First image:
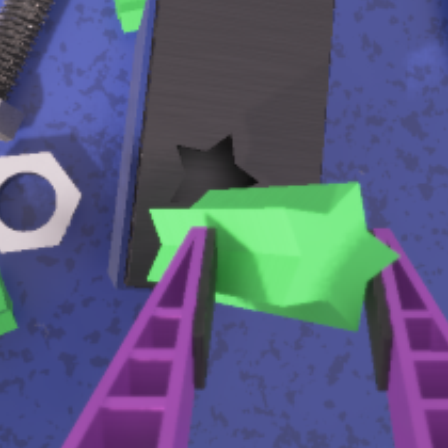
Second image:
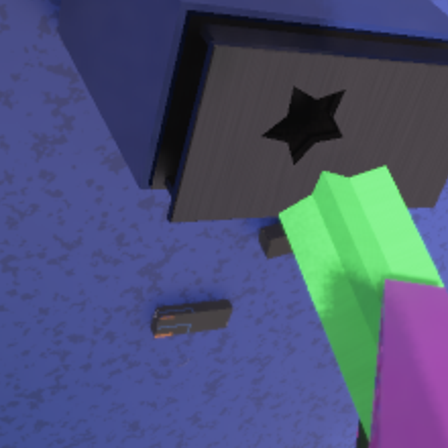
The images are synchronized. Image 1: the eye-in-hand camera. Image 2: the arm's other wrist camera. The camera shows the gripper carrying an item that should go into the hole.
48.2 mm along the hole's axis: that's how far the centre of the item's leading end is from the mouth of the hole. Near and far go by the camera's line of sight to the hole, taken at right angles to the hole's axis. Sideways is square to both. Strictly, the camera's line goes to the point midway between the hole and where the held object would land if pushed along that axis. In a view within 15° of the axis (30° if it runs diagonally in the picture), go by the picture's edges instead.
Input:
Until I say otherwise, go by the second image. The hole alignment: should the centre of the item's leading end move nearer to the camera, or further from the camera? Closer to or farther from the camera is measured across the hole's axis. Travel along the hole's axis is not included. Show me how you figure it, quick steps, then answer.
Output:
Leading end at (336, 197), hole at (308, 123)
Gap along the axis ≈ 48.2 mm
Pushed straight in, it lands at (253, 89)
Its miss has a component of 60.4 px nearer to the camera
Scale that way ≈ 2.72 px/mm
Offset = 60.4 / 2.72 = 22.2 mm
Final answer: Further
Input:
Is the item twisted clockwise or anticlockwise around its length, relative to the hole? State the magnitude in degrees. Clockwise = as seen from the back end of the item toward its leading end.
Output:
Anticlockwise, 4 degrees
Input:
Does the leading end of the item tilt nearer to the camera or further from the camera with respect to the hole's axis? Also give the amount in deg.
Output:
Nearer, 12 degrees
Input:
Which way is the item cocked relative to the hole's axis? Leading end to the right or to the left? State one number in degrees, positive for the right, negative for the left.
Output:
12
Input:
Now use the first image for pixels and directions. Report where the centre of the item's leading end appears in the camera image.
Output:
(191, 244)
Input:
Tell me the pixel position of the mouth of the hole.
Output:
(212, 177)
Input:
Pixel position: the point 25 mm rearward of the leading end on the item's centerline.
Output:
(239, 248)
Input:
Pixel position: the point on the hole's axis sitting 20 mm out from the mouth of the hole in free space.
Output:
(222, 172)
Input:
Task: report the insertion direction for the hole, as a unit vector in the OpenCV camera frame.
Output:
[-0.24, 0.15, 0.96]
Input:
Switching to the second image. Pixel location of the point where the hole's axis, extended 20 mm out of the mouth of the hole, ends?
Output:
(340, 163)
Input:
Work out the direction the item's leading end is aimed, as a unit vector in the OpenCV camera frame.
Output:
[-0.39, -0.83, 0.41]
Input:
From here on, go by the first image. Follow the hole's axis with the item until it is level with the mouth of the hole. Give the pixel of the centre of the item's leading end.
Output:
(171, 242)
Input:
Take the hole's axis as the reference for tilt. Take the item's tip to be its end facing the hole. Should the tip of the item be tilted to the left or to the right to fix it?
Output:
The tip should be tilted to the right.
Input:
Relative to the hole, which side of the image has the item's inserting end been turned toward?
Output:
Left
